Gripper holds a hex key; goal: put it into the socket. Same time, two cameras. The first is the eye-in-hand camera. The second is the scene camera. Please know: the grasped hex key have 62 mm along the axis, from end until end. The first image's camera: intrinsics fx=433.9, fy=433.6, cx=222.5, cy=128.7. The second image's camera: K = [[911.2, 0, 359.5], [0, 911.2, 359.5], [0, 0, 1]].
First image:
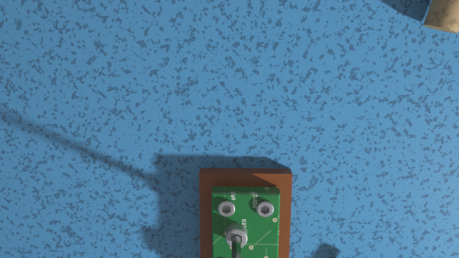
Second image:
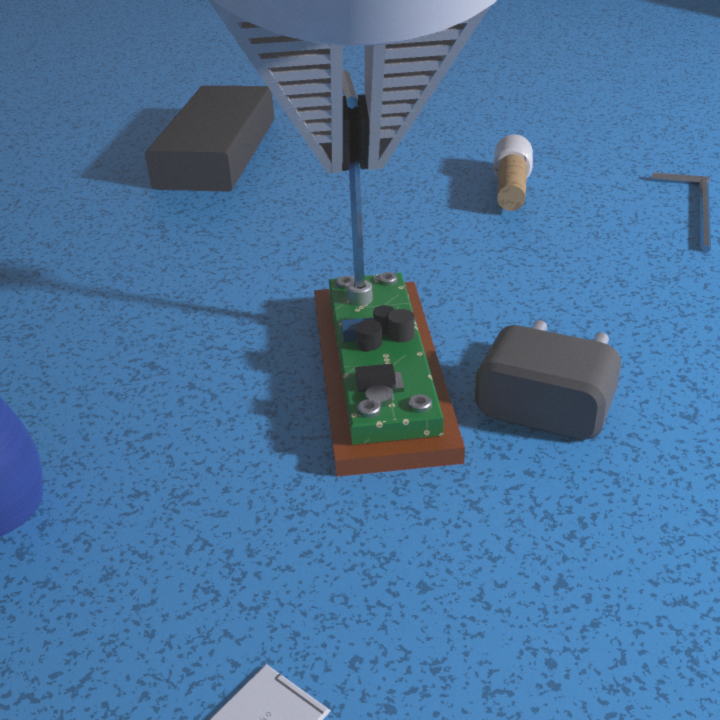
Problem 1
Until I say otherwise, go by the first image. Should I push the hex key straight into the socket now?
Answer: Yes. It's lined up and straight, so guide it straight in.
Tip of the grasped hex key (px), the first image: (236, 239)
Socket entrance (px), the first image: (236, 239)
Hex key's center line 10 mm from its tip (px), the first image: (236, 254)
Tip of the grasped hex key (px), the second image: (359, 284)
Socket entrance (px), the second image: (359, 285)
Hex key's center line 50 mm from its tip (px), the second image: (352, 135)
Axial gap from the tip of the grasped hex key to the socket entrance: 0 mm
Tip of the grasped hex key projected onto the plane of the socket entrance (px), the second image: (359, 285)
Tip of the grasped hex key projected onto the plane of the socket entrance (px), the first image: (236, 239)
